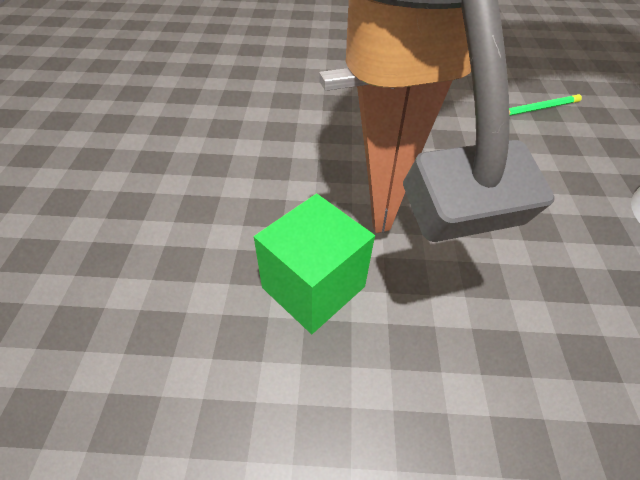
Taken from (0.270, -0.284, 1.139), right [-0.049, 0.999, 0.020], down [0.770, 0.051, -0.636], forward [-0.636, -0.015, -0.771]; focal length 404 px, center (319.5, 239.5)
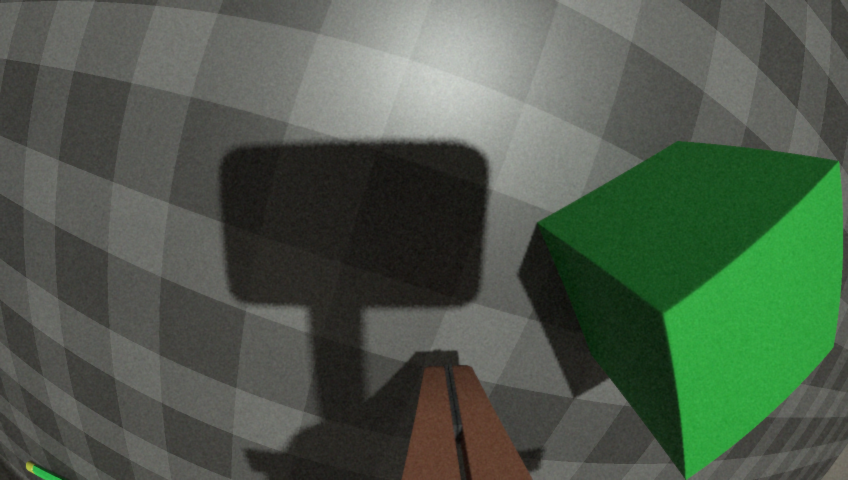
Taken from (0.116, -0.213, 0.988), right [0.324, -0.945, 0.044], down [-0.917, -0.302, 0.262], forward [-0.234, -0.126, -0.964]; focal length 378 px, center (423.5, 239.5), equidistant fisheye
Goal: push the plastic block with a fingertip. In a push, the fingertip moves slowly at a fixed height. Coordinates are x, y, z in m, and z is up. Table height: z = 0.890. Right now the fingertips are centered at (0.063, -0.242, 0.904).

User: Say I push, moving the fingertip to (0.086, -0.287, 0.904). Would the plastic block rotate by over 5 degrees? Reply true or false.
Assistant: true

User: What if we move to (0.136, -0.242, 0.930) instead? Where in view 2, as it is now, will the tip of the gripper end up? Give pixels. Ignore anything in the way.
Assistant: (609, 91)
